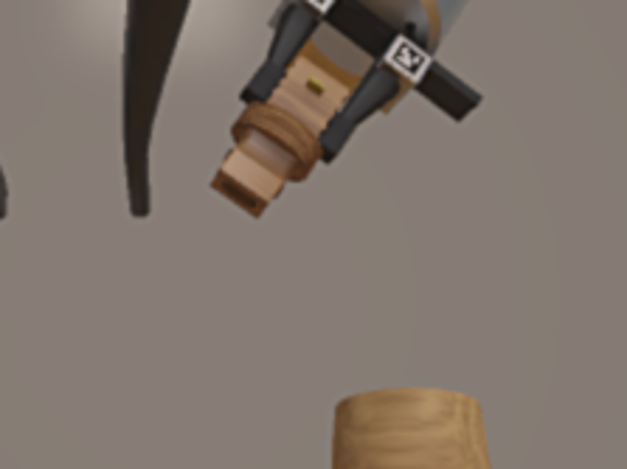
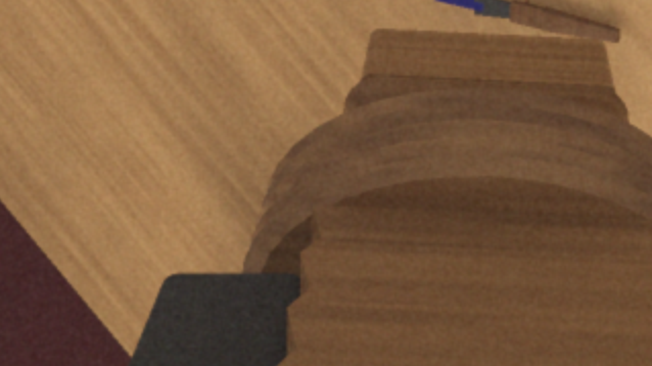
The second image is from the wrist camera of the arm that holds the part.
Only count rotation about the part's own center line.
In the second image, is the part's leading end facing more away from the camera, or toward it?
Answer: away

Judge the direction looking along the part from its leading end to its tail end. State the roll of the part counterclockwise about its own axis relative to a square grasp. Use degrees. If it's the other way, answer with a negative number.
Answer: 3

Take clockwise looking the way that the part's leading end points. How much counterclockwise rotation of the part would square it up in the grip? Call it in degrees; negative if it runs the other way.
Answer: 3

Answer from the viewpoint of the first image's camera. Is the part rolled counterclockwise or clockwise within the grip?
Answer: counterclockwise

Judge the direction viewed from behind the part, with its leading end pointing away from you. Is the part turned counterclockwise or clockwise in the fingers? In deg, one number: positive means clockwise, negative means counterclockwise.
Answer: 3
